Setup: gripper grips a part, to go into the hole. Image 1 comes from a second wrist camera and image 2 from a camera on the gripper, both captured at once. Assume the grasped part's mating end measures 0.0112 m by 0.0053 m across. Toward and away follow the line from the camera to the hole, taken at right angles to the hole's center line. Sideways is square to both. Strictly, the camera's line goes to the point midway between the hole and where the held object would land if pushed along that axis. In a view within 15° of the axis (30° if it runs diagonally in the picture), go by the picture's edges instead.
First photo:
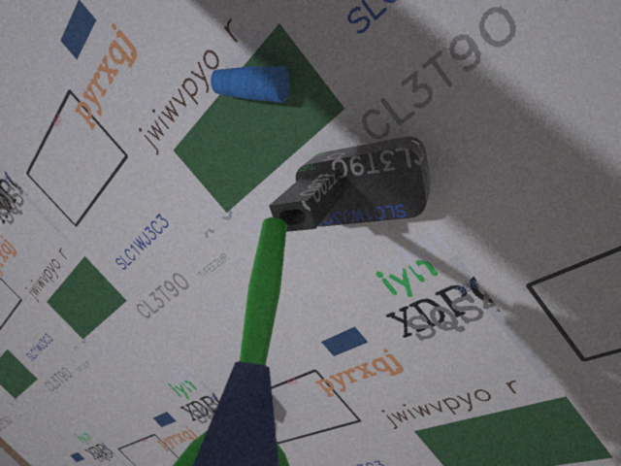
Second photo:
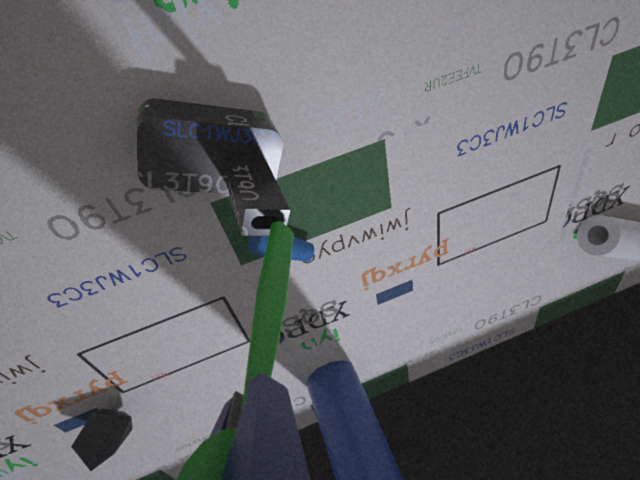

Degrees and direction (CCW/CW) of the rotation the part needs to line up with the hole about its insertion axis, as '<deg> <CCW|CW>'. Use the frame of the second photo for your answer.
28 CCW
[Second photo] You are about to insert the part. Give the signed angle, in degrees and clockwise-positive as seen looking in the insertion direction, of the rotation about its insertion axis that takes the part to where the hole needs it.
-28°
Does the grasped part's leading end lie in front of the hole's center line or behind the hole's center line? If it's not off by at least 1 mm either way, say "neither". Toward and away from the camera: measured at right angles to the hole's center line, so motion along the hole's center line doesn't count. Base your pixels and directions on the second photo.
behind
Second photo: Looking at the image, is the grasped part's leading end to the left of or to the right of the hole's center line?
right
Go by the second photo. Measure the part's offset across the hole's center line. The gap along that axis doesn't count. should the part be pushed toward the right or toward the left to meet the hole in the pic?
toward the left
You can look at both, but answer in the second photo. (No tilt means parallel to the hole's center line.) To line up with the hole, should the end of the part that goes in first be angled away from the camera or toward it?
toward
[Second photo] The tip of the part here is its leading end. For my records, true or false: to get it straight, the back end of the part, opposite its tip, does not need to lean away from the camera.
False
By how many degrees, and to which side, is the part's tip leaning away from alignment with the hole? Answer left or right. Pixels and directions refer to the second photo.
15 degrees, right
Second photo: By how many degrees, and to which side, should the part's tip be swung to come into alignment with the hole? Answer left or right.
15 degrees, left
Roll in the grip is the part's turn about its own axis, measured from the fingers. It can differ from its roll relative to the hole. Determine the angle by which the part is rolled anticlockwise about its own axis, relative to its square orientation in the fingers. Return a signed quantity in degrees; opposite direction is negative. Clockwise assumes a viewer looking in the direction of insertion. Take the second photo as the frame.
0
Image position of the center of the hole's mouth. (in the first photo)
(292, 217)
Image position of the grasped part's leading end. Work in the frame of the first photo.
(275, 220)
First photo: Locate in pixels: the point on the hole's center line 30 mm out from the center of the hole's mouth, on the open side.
(262, 247)
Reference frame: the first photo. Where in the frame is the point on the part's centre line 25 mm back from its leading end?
(270, 248)
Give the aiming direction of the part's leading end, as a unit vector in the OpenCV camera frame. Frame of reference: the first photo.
[0.00, -0.49, 0.87]
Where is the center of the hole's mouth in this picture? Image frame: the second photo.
(265, 222)
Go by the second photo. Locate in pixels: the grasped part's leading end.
(283, 227)
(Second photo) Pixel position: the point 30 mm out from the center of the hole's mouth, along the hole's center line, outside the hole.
(282, 266)
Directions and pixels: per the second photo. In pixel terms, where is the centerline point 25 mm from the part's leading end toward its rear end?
(278, 255)
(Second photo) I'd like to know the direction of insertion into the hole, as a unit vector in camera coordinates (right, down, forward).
[-0.31, -0.61, 0.73]
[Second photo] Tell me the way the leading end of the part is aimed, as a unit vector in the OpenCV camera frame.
[0.00, -0.49, 0.87]
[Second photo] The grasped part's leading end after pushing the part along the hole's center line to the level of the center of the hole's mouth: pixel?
(281, 223)
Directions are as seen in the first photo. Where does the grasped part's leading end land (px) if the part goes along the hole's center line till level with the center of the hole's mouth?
(278, 218)
